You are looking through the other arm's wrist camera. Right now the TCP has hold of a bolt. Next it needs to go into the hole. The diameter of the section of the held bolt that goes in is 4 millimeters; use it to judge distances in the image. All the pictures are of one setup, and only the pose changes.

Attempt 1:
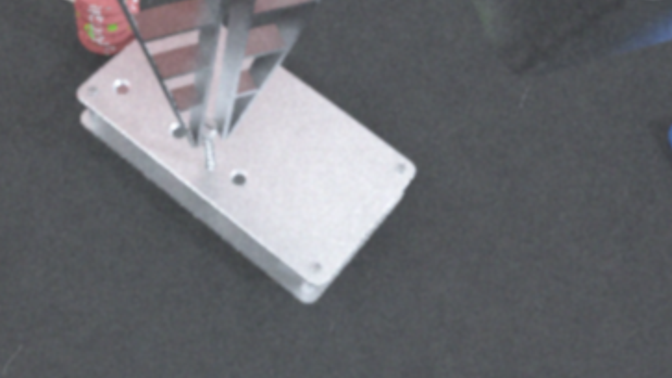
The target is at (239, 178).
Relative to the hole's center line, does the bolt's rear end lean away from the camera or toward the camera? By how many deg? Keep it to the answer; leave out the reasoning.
Toward, 3 degrees

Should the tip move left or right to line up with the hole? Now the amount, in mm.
Right, 11.4 mm

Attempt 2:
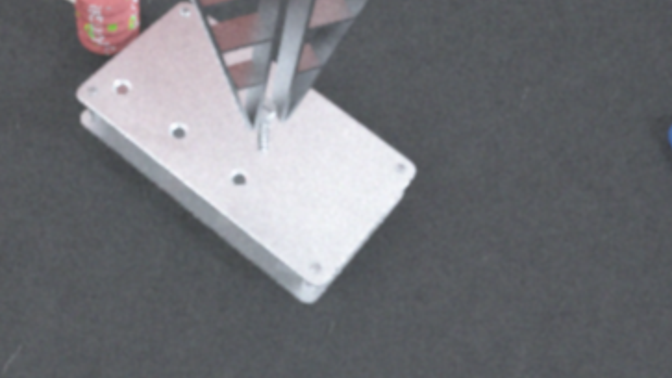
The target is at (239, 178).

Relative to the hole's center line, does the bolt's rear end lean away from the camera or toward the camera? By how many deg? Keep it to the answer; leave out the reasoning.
Toward, 7 degrees

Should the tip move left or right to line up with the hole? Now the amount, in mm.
Left, 5.9 mm

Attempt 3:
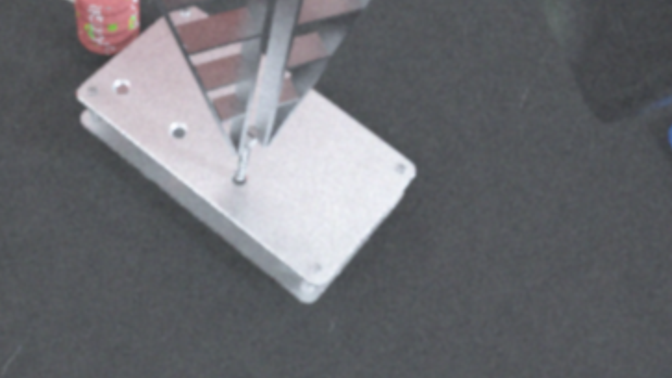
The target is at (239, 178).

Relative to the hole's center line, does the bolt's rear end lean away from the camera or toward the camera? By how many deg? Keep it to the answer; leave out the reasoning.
0 degrees

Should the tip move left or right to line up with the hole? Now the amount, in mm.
0.0 mm
